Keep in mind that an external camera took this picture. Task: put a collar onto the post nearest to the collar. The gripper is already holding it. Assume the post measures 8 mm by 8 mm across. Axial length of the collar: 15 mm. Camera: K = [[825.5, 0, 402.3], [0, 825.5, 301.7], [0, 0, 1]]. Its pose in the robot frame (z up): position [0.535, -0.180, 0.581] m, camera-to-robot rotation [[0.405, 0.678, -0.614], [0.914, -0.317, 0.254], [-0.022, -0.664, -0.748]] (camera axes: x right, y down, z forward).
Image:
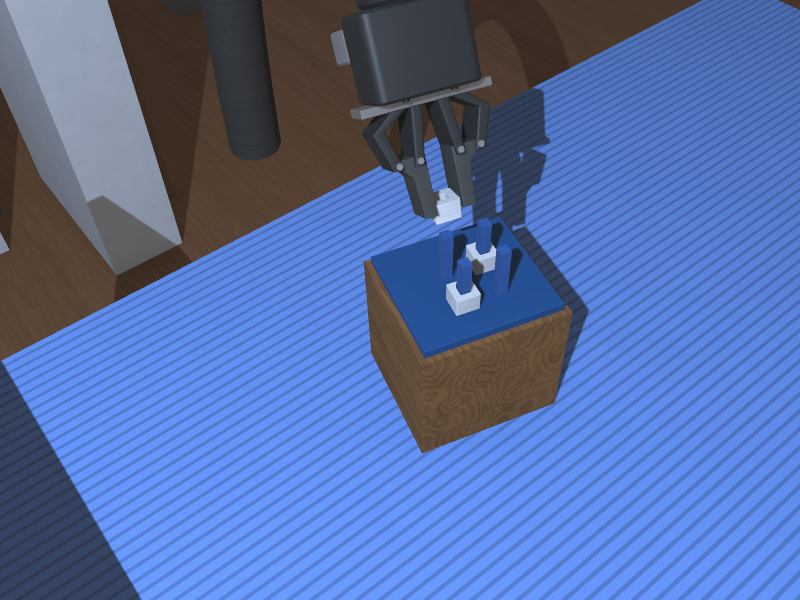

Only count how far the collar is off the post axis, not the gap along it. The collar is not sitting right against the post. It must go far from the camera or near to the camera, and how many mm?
Far from the camera, by 2.5 mm.
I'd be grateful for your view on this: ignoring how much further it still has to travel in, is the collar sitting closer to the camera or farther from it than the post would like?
closer
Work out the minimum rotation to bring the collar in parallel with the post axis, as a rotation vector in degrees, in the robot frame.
[0, 14, 0]
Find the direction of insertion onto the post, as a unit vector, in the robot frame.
[0.00, 0.00, -1.00]
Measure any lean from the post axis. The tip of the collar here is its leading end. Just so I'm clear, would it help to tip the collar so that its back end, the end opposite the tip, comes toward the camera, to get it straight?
Yes
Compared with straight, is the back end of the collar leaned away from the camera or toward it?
Away from the camera
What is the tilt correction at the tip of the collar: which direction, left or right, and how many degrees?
Left, 6°
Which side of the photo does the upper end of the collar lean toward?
The left.
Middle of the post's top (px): (446, 234)
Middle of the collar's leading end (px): (444, 215)
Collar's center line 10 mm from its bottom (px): (442, 202)
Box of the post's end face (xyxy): [438, 229, 453, 239]
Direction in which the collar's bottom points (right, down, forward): [0.12, 0.81, 0.57]
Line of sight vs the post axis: 46 deg
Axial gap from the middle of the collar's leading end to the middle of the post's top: 20.6 mm
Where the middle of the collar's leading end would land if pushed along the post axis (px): (443, 236)
